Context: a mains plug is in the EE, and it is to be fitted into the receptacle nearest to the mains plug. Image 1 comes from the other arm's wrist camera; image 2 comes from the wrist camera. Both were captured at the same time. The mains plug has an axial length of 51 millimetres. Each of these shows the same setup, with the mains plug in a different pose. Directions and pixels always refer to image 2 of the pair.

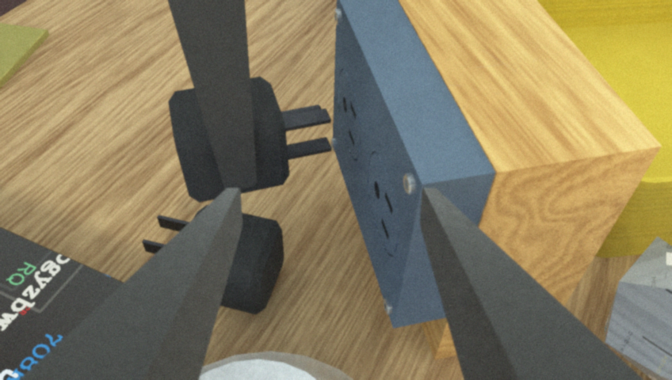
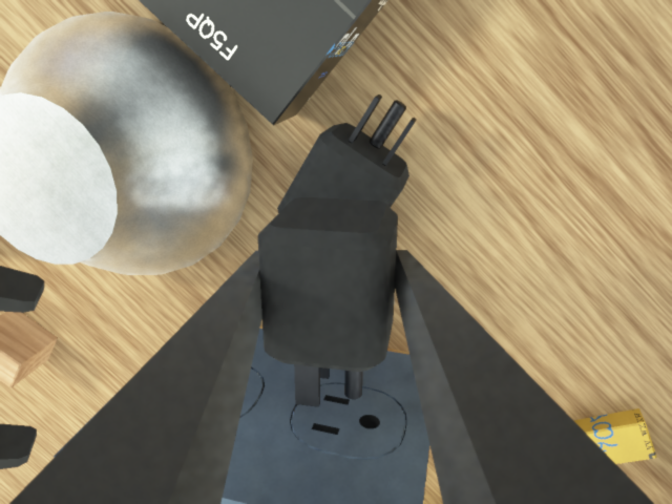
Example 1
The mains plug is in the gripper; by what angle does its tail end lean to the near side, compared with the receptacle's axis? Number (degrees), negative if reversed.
-2
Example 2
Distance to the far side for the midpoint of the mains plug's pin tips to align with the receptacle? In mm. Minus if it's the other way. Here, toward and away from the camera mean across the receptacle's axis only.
2
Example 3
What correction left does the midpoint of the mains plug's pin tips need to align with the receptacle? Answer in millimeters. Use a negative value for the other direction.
-5

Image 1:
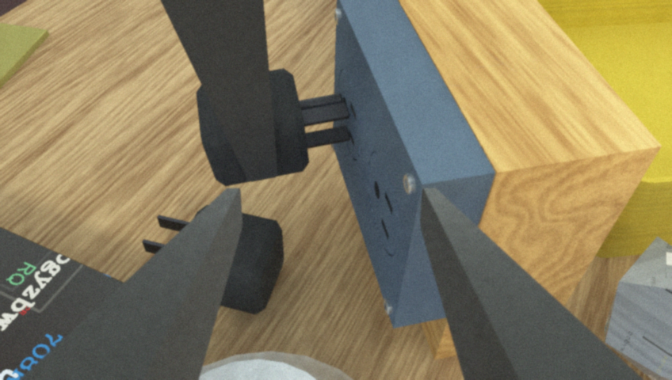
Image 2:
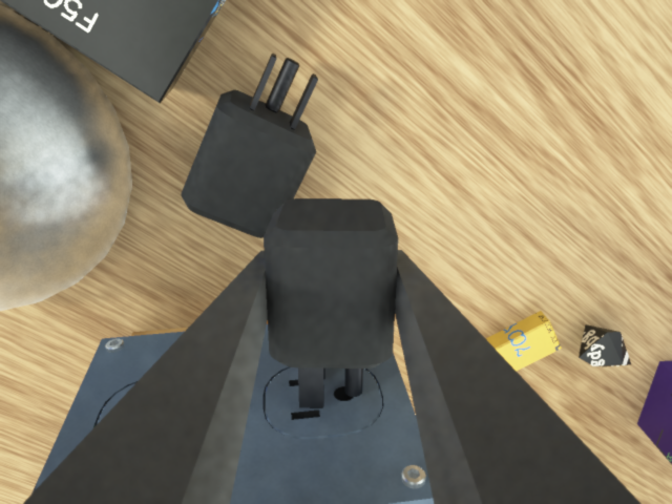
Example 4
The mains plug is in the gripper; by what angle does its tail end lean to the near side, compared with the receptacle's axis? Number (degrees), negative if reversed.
-6
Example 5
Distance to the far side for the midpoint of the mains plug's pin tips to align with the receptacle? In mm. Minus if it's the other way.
0
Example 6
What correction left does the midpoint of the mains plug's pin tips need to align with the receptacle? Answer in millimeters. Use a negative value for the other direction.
3

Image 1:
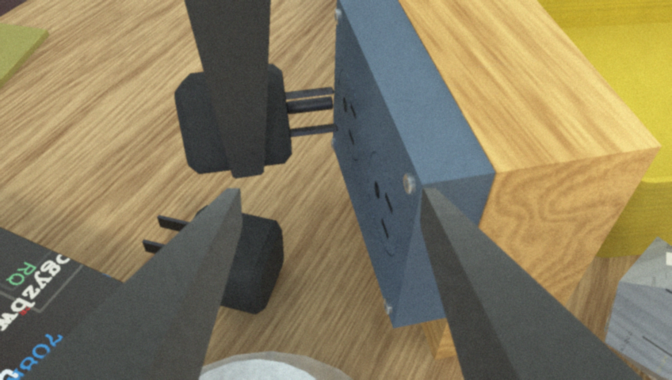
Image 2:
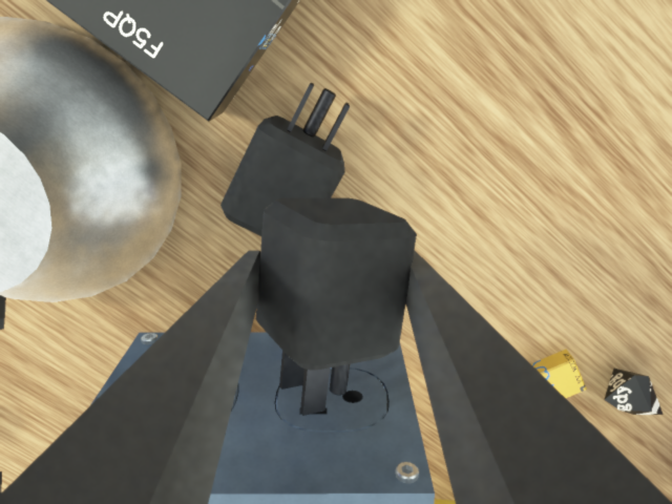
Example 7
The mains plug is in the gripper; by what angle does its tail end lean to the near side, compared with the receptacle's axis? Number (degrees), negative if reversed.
-4
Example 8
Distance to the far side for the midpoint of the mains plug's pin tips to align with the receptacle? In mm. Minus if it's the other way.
8
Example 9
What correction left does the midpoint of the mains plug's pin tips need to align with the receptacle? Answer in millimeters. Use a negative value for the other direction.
-4

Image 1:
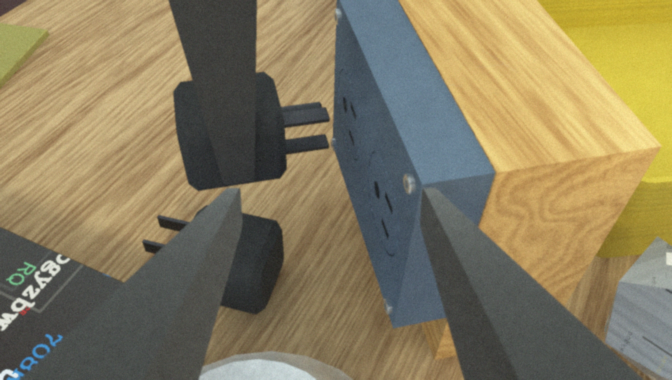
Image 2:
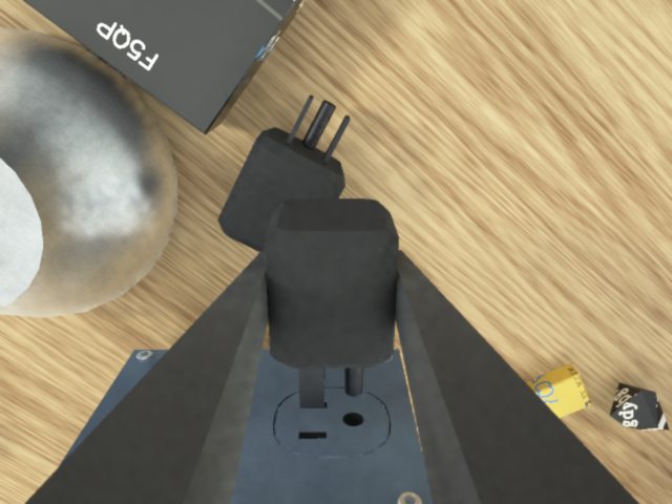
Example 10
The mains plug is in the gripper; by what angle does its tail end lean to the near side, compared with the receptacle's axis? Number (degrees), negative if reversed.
0
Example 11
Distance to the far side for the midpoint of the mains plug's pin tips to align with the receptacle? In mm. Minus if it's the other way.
0
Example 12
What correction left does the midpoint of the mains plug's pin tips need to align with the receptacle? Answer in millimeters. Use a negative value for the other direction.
0

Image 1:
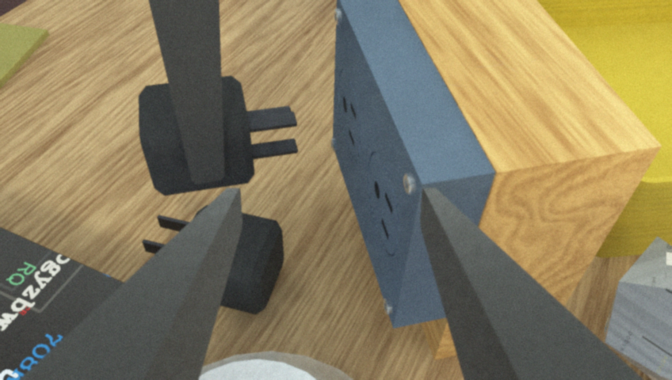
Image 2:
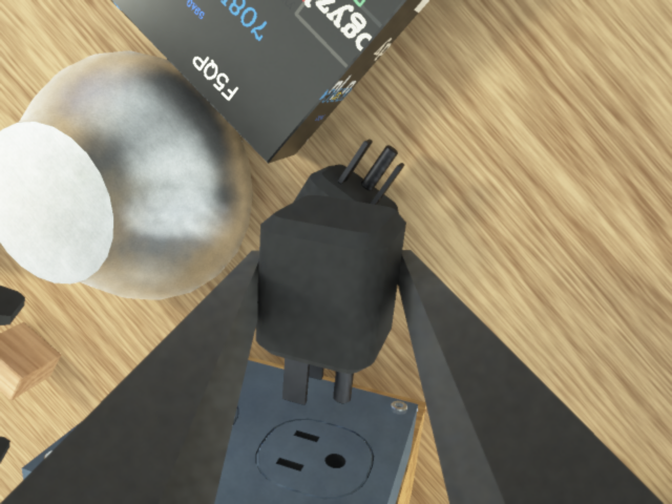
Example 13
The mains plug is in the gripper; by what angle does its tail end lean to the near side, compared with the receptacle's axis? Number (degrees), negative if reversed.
0
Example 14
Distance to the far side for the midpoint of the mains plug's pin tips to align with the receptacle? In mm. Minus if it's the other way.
0
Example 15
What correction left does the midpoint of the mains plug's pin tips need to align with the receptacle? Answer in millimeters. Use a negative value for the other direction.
0
